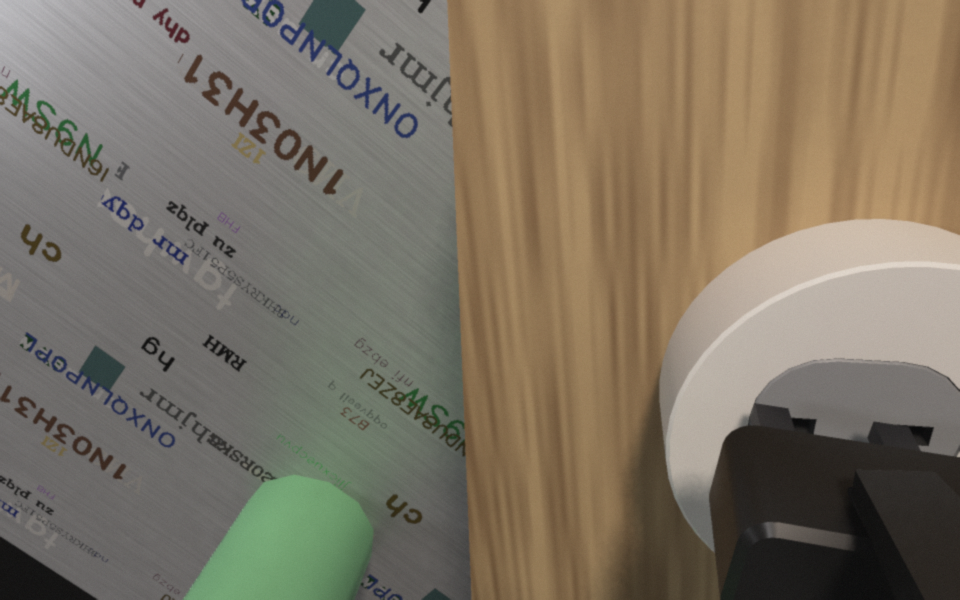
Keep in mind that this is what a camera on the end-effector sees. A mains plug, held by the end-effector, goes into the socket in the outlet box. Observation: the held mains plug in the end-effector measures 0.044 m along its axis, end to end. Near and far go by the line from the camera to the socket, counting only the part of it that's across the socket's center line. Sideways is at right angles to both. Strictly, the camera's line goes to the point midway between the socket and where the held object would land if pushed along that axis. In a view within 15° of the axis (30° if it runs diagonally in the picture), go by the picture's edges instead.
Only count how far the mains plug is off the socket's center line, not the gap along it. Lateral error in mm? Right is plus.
-3.7 mm
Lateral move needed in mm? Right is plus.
3.7 mm
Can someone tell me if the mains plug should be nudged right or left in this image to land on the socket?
It should be nudged right.
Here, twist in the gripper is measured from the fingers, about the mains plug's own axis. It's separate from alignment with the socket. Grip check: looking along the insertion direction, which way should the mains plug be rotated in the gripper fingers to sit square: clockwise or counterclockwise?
Counterclockwise
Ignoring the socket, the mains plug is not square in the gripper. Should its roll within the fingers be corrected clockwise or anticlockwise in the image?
Anticlockwise
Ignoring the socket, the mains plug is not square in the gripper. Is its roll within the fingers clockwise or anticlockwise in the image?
Clockwise
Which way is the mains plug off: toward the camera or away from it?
Toward the camera, 7.7 mm.
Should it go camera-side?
No.
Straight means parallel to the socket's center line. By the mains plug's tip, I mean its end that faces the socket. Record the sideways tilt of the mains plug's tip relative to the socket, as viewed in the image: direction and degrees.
Right, 3.1°
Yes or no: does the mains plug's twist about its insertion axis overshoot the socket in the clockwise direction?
Yes
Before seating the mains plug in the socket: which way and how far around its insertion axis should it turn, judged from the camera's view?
counterclockwise 4.9°
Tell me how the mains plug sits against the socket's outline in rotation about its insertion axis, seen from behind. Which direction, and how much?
Clockwise, 4.9 degrees
